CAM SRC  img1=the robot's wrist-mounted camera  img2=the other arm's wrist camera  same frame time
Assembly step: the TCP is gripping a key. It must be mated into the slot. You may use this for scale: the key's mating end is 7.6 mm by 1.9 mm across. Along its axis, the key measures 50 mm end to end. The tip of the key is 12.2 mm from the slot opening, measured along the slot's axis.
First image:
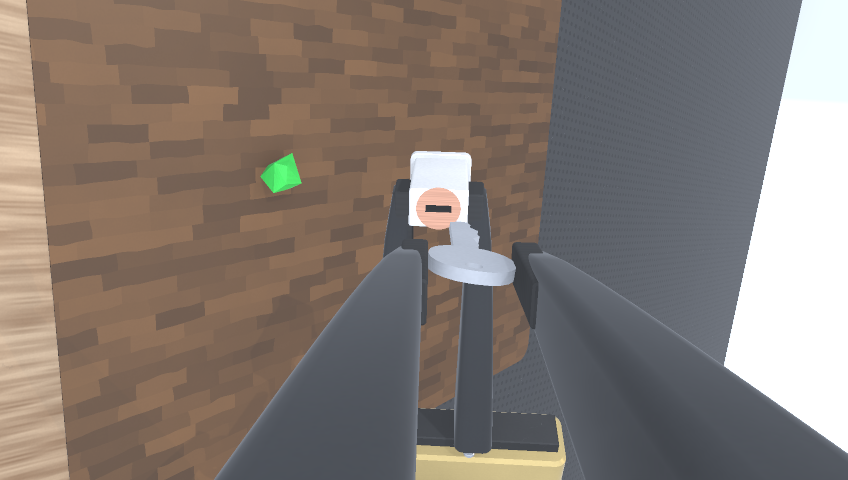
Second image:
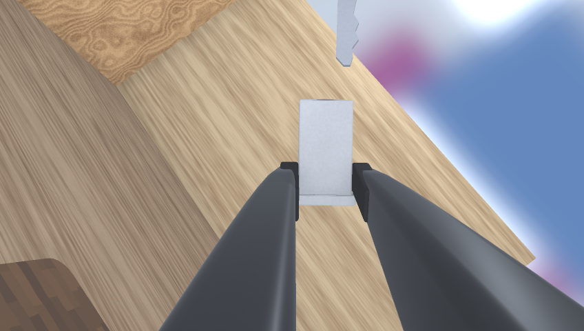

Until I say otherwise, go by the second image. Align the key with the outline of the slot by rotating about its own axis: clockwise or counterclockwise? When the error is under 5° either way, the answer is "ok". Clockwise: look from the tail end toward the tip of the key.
Counterclockwise
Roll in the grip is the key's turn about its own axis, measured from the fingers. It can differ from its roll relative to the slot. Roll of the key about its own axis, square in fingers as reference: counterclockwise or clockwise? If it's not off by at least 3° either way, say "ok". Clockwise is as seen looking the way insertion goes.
Clockwise
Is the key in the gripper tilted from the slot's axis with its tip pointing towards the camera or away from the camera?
Towards
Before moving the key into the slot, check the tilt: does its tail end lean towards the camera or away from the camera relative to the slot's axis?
Away
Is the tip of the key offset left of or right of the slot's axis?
Right
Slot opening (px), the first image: [438, 208]
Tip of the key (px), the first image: [462, 225]
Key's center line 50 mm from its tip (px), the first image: [473, 276]
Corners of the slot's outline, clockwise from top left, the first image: [425, 204], [451, 205], [451, 212], [425, 211]
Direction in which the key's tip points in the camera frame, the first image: [0.02, -0.24, 0.97]
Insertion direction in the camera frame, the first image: [0.05, -0.41, 0.91]
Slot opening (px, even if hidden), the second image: [325, 101]
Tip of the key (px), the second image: [346, 65]
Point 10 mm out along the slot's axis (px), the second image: [325, 71]
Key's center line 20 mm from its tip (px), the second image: [348, 10]
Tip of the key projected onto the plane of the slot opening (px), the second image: [346, 101]
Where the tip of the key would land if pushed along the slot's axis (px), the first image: [462, 209]
